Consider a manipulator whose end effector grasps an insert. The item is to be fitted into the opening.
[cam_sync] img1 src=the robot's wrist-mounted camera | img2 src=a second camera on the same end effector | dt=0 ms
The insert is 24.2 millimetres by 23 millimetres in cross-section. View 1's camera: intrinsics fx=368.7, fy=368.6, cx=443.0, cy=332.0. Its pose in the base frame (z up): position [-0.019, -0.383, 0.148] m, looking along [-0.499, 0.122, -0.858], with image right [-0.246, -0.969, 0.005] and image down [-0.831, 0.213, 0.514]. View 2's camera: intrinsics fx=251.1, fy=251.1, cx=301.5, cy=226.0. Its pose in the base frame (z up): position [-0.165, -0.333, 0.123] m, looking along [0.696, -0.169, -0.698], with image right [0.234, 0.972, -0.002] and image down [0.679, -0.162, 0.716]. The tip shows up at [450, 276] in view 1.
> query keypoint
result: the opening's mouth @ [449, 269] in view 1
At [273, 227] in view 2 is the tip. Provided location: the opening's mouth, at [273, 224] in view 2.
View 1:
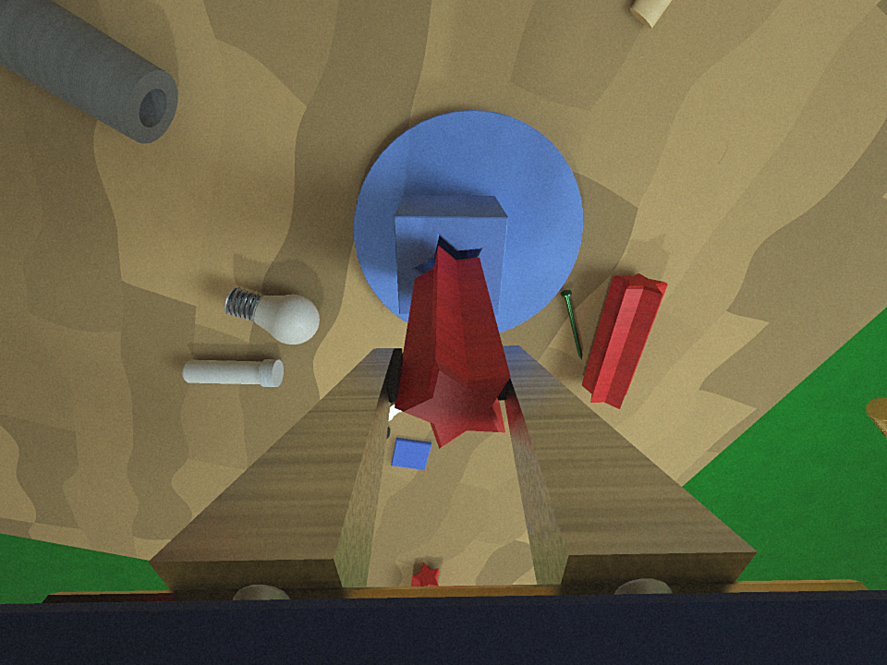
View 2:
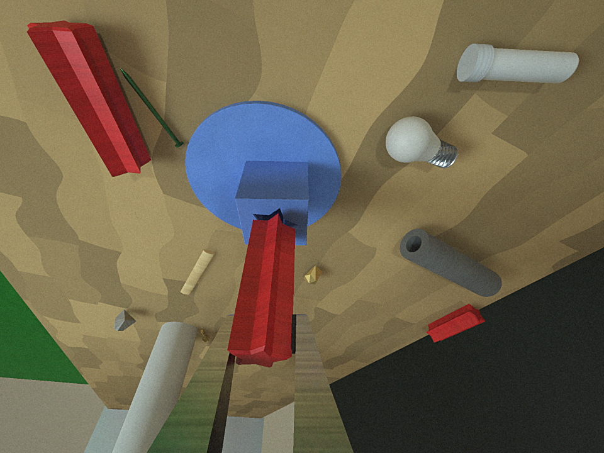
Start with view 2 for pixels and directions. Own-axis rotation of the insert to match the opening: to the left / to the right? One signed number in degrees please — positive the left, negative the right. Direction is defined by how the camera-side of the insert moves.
-2

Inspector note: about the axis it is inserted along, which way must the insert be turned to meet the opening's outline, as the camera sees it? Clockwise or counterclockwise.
clockwise

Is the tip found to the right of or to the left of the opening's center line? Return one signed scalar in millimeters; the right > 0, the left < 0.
-0.2

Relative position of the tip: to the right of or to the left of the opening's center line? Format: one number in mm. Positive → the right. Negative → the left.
-0.2

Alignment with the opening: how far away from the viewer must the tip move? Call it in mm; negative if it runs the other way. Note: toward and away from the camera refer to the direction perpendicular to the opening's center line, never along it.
+1.4
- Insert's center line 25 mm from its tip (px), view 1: [451, 308]
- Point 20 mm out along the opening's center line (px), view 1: [451, 292]
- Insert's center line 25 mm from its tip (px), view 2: [269, 263]
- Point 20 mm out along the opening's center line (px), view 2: [270, 251]
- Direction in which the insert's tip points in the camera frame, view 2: [0.00, -0.72, 0.70]
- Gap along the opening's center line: 3.9 mm
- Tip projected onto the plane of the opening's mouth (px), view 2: [273, 222]
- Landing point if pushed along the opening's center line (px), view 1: [449, 272]
